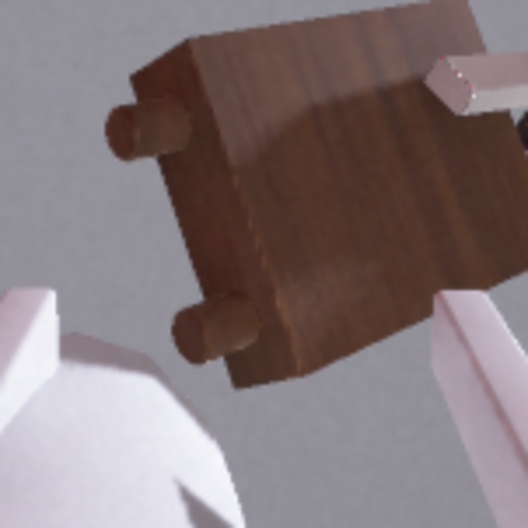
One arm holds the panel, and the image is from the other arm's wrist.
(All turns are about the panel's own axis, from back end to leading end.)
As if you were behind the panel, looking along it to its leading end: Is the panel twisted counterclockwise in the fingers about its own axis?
yes

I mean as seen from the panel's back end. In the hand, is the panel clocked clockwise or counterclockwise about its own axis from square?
counterclockwise

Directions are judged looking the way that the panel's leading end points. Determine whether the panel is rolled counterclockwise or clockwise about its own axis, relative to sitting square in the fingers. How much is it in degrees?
counterclockwise, 30 deg
